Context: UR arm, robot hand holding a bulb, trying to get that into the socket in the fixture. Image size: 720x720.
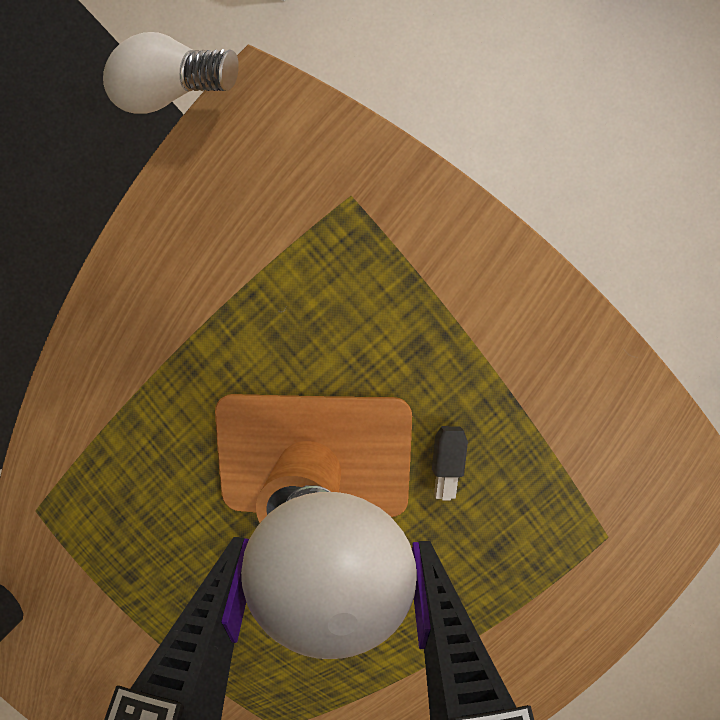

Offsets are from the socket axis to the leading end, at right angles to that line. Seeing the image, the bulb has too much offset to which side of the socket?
The right
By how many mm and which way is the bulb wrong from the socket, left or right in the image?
7 mm right
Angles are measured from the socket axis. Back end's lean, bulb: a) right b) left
a
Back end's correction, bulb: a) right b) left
b
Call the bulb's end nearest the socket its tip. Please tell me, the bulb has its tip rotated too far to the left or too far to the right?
Too far to the left.
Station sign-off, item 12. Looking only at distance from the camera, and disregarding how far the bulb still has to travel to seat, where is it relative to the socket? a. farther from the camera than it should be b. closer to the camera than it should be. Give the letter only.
b
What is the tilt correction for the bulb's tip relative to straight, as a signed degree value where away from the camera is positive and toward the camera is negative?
-9°
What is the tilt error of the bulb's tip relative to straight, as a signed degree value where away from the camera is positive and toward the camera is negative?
+9°
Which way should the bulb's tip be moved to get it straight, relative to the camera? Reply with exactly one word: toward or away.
toward
